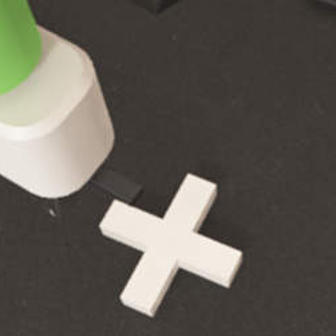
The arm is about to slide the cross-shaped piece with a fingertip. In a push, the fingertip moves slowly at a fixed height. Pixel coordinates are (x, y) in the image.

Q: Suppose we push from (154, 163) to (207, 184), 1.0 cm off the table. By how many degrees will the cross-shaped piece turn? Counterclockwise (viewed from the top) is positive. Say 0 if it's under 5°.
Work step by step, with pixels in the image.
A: In the image, it goes mostly right.
The center of mass is at (171, 243).
The push's line passes above the center of mass.
Pushing right, above the center of mass, turns it clockwise.
Answer: -18
